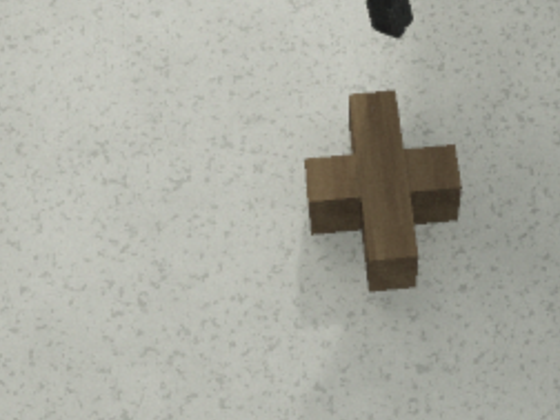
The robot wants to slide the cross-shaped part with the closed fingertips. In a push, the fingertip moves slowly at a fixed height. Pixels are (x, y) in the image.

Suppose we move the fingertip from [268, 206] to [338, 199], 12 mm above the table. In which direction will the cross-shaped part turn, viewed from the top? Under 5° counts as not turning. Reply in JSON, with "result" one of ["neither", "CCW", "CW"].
{"result": "neither"}
